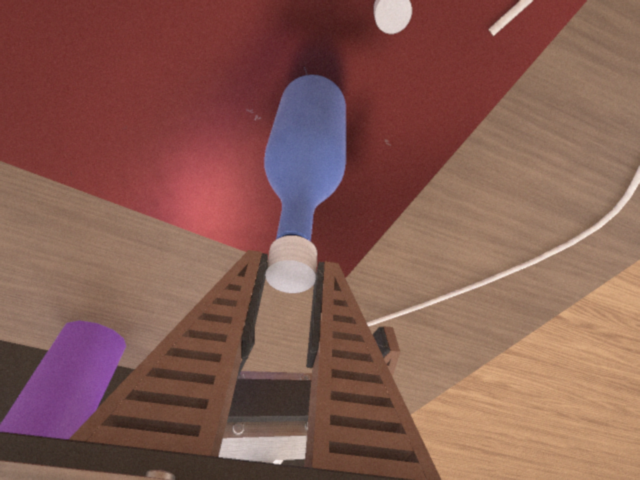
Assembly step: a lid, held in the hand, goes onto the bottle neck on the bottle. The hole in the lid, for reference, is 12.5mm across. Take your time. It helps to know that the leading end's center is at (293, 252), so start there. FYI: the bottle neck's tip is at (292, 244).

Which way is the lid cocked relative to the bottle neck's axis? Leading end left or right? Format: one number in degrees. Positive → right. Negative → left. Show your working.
Leading end at (293, 252)
10 mm back along its center line: (291, 274)
If it were straight, that would be at (290, 274)
The difference has a component of 0.8 px right
At about 3.12 px/mm, that's 0.8 / 3.12 = 0.3 mm
Its tail end leans asin(0.3 / 10) = 2° that way, so its leading end points left
=> -2
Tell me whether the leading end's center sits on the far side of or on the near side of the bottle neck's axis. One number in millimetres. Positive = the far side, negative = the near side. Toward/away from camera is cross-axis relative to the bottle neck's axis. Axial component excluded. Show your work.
Leading end at (293, 252), bottle neck at (292, 244)
Gap along the axis ≈ 3.5 mm
Pushed straight on, it lands at (294, 245)
Its miss has a component of 0.8 px to the far side
Scale that way ≈ 2.06 px/mm
Offset = 0.8 / 2.06 = 0.4 mm
=> 0.4
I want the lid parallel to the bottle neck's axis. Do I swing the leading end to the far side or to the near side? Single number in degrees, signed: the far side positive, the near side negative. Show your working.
If it were straight, the lid would be seen about 46° from end-on
It's seen about 46° from end-on
Its tail end leans 46 - 46 = 0°
=> 0
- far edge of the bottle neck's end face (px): (291, 255)
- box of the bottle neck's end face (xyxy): [275, 231, 310, 256]
